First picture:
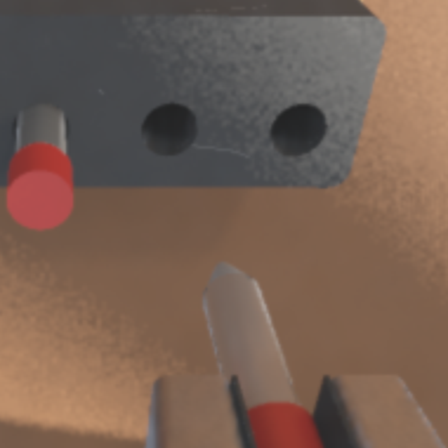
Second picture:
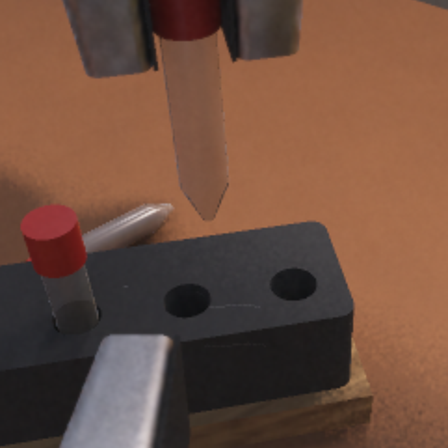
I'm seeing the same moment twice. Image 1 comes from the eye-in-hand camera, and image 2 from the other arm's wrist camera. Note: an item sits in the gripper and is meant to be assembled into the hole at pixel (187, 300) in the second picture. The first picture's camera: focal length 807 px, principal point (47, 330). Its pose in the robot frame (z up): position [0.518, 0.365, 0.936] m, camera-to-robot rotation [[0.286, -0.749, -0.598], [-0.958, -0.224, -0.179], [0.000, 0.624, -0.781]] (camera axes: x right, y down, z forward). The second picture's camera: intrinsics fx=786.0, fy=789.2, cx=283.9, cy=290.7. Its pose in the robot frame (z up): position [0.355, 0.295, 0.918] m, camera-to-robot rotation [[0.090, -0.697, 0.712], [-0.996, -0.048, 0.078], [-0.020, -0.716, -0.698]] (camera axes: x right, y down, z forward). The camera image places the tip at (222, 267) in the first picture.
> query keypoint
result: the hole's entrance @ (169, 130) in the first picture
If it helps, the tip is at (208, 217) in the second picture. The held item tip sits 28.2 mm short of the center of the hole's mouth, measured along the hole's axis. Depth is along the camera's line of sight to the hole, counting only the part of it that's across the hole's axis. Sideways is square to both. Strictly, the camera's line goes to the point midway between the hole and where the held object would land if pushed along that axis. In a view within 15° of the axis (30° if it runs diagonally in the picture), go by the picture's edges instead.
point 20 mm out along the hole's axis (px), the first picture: (185, 186)
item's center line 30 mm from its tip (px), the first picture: (263, 403)
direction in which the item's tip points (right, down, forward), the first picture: [0.00, -0.62, 0.78]
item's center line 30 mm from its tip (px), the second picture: (190, 56)
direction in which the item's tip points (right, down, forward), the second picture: [0.02, 0.72, 0.70]
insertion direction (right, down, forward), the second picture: [0.02, 0.72, 0.70]
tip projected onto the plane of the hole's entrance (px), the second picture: (220, 329)
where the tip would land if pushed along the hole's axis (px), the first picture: (195, 179)
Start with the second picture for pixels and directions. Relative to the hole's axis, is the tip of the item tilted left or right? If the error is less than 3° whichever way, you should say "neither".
neither
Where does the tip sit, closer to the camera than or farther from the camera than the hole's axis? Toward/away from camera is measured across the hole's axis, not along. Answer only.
closer
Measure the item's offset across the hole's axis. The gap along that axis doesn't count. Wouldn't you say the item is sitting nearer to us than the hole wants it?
Yes
